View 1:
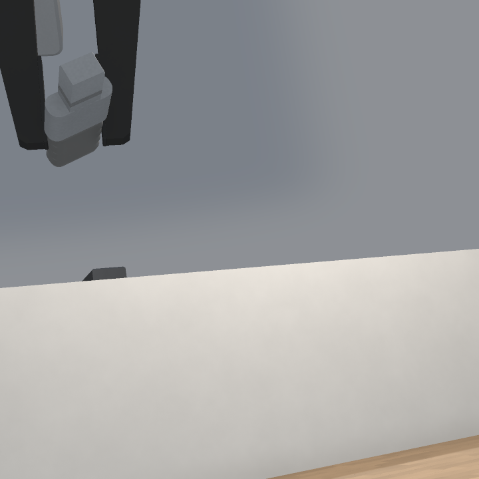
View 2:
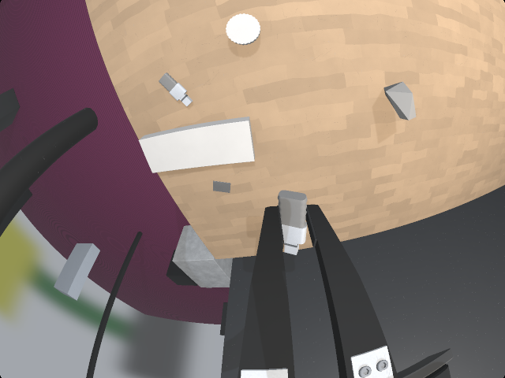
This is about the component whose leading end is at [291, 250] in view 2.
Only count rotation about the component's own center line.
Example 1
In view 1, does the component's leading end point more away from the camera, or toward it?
toward
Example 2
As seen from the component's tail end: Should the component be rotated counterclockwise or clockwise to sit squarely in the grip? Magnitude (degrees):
counterclockwise, 25.3°
